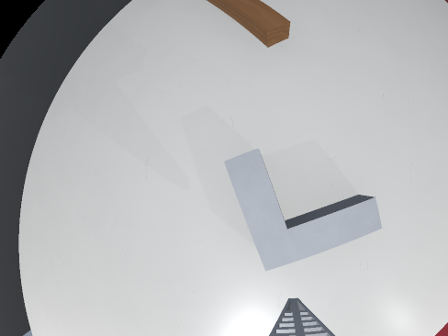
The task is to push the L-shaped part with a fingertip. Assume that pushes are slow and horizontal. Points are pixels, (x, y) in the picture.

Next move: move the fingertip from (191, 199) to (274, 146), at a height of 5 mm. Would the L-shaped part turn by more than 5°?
Yes
